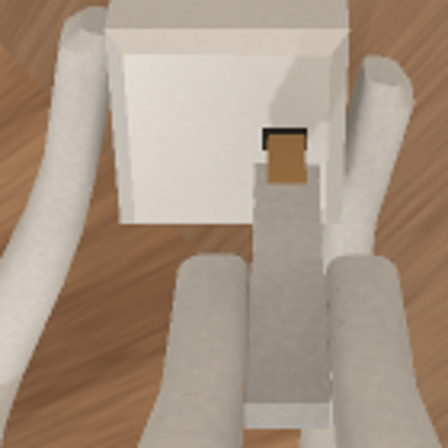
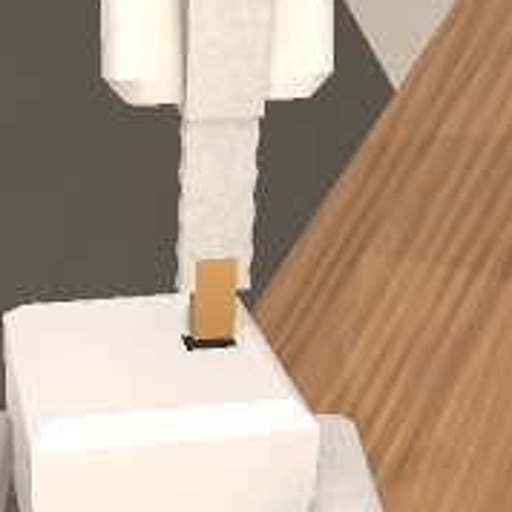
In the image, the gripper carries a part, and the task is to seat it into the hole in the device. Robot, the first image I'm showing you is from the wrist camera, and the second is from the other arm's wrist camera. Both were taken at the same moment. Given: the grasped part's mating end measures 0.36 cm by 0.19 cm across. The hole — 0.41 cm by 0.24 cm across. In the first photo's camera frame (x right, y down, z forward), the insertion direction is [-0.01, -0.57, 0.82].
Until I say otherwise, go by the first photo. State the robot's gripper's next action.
It's lined up and straight, so guide it straight in.

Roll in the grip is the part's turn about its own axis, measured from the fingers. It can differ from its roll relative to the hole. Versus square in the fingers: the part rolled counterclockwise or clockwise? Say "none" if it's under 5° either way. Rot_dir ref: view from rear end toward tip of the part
none
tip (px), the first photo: (286, 142)
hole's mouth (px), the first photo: (284, 139)
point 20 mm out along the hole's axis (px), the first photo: (285, 283)
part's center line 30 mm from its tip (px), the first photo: (287, 378)
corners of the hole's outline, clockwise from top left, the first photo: (263, 129), (306, 129), (305, 149), (263, 149)
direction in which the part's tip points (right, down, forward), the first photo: [-0.01, -0.57, 0.82]
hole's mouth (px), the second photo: (209, 341)
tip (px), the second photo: (210, 334)
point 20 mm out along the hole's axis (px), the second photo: (218, 118)
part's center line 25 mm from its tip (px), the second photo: (223, 48)
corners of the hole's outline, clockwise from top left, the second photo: (182, 336), (228, 333), (235, 345), (189, 349)
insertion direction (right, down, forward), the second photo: [-0.01, 0.92, 0.40]
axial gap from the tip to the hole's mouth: 0.6 mm
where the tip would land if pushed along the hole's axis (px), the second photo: (210, 340)
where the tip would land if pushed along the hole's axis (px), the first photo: (286, 138)

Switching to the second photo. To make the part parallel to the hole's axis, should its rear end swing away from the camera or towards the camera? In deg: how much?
0°
